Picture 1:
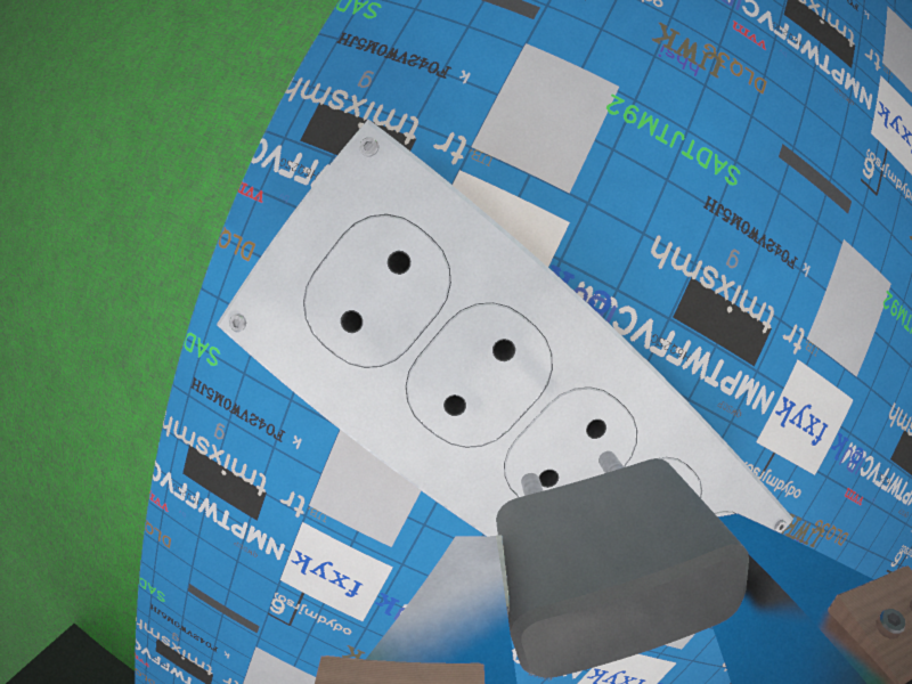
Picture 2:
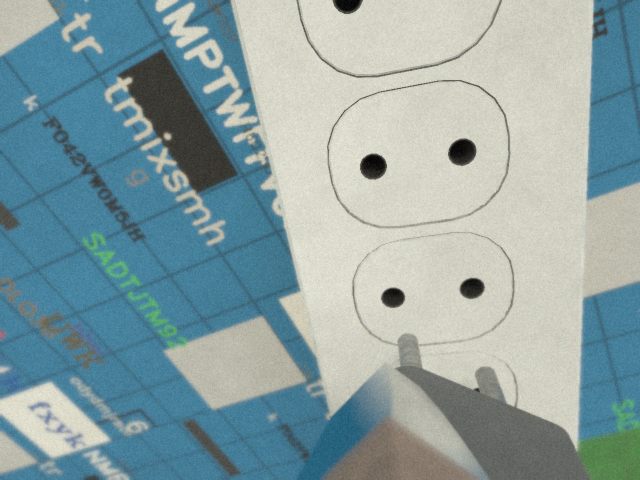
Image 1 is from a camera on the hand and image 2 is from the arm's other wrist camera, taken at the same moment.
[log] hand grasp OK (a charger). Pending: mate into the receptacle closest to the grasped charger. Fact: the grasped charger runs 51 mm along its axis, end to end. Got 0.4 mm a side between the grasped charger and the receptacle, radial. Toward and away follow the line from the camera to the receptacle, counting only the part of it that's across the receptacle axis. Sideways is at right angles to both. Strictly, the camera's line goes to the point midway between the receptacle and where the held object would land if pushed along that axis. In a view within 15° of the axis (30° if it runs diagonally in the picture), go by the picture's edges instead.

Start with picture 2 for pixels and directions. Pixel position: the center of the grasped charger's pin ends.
(446, 356)
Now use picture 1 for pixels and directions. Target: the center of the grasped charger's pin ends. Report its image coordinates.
(568, 469)
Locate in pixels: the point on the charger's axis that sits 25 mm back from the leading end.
(596, 527)
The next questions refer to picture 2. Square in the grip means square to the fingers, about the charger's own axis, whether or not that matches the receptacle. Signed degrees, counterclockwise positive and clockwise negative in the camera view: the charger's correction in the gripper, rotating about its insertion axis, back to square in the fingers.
-15°
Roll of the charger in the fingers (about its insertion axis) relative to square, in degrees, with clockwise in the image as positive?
-15°
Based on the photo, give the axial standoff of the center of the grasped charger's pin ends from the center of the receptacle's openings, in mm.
16
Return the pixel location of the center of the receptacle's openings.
(432, 293)
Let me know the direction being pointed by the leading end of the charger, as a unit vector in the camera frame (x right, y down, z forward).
[0.08, -0.42, 0.90]
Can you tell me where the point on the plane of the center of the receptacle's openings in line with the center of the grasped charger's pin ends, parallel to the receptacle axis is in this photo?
(436, 314)
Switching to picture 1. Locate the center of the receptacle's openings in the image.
(572, 454)
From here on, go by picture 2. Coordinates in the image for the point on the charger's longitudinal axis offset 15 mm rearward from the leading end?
(459, 407)
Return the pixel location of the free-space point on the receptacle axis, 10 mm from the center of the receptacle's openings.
(437, 316)
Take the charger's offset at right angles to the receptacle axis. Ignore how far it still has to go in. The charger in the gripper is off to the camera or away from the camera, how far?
Away from the camera, 6 mm.
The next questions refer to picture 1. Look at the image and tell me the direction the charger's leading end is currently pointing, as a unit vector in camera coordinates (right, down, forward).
[0.00, -0.20, 0.98]
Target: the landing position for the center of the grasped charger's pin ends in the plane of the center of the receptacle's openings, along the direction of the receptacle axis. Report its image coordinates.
(555, 442)
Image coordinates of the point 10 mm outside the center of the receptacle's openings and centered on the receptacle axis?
(581, 470)
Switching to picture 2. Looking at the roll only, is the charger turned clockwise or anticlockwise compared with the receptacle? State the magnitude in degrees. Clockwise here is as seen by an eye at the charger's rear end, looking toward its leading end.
35 degrees clockwise
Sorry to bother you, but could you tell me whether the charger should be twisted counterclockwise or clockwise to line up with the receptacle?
Counterclockwise
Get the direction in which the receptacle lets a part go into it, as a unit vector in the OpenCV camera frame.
[0.08, -0.42, 0.90]
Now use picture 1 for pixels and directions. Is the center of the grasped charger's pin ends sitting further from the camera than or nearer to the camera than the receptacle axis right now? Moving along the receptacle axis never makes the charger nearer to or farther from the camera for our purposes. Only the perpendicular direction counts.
nearer
